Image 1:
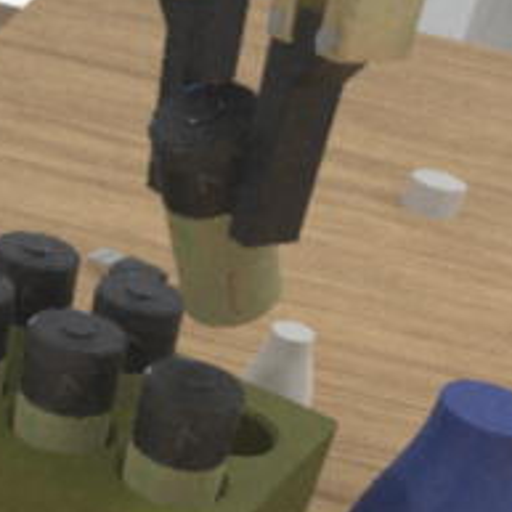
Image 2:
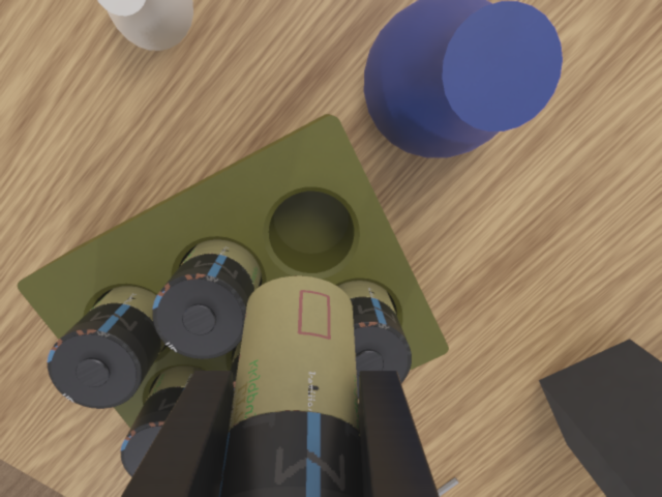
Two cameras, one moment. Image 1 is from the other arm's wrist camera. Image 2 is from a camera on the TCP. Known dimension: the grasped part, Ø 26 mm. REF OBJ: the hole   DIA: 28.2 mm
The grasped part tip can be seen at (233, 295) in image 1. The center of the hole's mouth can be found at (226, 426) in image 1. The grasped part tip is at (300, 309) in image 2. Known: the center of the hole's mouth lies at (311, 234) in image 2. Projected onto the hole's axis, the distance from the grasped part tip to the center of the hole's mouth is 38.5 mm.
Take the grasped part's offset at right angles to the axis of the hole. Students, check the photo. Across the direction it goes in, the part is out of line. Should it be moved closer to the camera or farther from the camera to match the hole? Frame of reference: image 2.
Closer
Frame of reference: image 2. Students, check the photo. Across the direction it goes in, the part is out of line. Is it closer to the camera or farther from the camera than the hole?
Farther
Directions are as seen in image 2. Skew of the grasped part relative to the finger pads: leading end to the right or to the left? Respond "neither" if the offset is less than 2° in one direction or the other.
neither
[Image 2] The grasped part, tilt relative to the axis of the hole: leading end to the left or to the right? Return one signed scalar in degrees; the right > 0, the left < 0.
+1
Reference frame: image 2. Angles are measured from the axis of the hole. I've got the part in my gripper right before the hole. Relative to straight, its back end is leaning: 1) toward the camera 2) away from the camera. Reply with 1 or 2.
2
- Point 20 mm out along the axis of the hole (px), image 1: (245, 362)
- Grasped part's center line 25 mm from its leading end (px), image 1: (219, 211)
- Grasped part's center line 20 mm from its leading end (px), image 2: (296, 383)
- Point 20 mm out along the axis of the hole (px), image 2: (312, 254)
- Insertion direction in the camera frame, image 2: [-0.05, -0.31, 0.95]
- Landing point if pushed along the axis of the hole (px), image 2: (302, 258)
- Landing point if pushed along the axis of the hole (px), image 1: (197, 425)
